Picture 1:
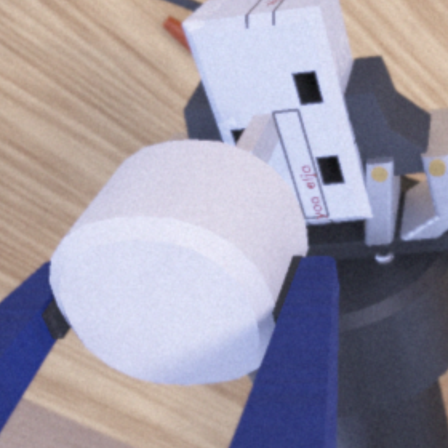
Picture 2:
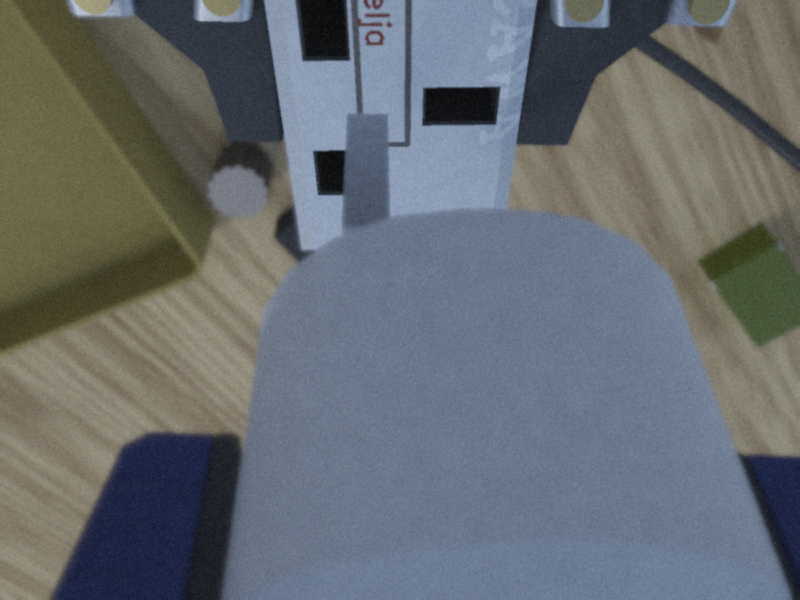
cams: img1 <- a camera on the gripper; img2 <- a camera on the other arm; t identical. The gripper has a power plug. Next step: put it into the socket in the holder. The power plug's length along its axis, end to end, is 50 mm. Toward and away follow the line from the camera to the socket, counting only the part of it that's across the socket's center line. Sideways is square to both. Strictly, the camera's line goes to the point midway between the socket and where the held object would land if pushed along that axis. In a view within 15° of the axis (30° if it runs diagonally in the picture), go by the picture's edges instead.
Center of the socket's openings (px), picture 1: [282, 135]
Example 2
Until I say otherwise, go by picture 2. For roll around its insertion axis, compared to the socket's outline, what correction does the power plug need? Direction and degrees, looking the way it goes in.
Counterclockwise 2°
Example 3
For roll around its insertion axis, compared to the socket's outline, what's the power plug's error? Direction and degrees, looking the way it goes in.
Clockwise 2°
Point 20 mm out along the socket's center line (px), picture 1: [261, 172]
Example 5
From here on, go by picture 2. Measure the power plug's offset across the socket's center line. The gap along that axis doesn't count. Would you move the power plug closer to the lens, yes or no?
Yes
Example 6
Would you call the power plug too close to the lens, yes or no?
No
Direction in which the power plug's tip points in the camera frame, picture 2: [-0.02, -0.73, 0.68]
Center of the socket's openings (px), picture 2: [403, 107]
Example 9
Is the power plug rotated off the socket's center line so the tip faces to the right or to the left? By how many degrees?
1 deg left
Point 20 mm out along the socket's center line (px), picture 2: [406, 212]
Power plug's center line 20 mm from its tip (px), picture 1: [212, 222]
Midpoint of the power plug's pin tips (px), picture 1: [238, 173]
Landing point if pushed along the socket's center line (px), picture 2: [441, 111]
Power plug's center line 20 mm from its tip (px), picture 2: [464, 359]
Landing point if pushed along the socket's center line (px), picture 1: [261, 134]
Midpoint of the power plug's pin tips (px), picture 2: [450, 221]
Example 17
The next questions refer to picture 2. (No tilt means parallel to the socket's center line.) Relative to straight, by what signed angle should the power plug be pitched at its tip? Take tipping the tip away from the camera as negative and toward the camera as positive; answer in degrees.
+3°
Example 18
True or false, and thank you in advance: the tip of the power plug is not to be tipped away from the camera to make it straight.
True
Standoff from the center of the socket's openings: 20.8 mm
